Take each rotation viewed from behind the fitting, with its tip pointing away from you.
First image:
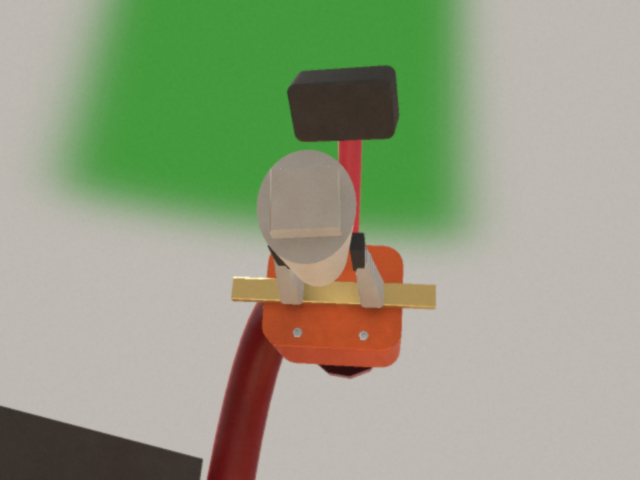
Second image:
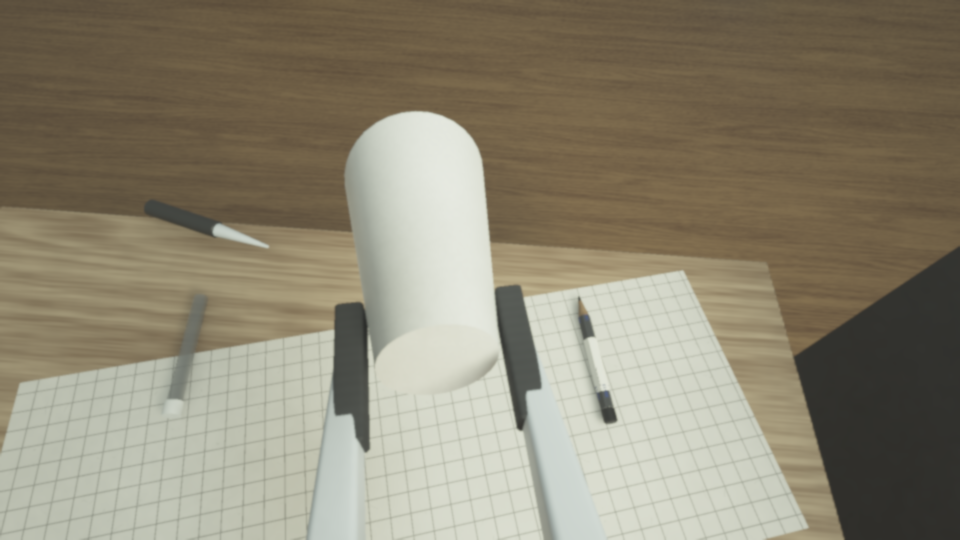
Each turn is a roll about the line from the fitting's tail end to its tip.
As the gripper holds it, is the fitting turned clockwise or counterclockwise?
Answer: clockwise
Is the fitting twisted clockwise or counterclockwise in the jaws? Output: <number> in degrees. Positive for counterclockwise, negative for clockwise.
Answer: -5
